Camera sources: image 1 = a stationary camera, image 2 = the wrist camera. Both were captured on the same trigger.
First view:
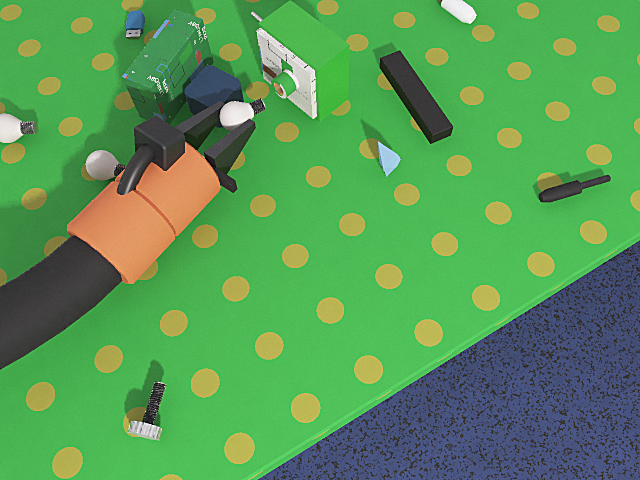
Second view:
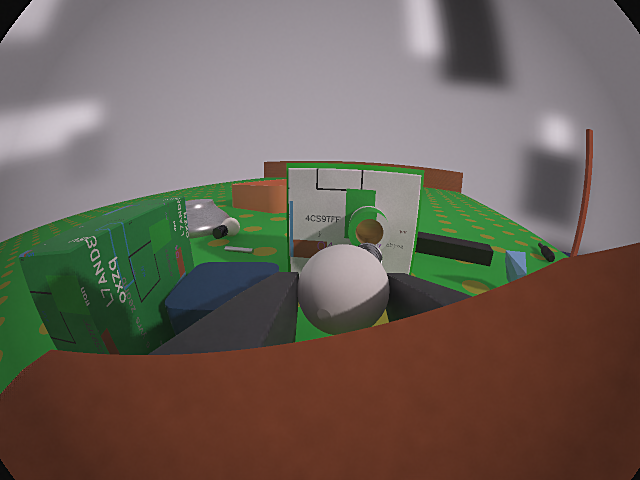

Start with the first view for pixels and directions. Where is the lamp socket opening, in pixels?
[278, 89]
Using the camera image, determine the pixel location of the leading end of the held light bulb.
[263, 104]
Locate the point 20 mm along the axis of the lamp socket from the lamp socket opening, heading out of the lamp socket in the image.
[261, 102]
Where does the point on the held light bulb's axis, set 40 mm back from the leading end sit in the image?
[222, 122]
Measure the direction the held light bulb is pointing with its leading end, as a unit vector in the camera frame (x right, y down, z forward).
[0.89, -0.44, 0.15]
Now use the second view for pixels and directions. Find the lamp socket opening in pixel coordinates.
[369, 232]
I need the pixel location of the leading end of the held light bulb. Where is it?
[368, 256]
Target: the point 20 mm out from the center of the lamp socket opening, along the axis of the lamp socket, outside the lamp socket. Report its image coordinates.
[371, 246]
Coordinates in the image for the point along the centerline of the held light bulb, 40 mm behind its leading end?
[325, 313]
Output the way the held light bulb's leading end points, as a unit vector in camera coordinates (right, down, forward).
[0.43, -0.34, 0.84]
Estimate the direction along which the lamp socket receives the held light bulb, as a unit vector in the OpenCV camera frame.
[0.15, -0.34, 0.93]
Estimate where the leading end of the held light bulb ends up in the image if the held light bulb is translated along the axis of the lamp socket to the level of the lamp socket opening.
[367, 242]
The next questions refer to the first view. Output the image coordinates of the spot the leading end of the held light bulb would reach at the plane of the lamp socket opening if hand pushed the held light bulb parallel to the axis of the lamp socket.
[278, 92]
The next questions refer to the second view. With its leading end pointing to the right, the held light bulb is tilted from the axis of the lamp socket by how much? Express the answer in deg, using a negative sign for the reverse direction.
17.1
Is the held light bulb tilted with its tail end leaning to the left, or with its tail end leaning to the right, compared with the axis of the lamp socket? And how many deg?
Left, 17.1°
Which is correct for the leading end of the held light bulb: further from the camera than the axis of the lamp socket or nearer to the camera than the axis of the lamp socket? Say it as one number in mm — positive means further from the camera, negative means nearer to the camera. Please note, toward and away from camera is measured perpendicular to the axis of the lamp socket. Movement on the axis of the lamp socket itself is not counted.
4.5
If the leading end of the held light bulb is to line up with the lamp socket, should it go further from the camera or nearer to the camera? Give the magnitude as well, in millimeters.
Nearer, 4.5 mm
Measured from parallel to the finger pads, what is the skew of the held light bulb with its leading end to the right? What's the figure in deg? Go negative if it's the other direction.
26.3
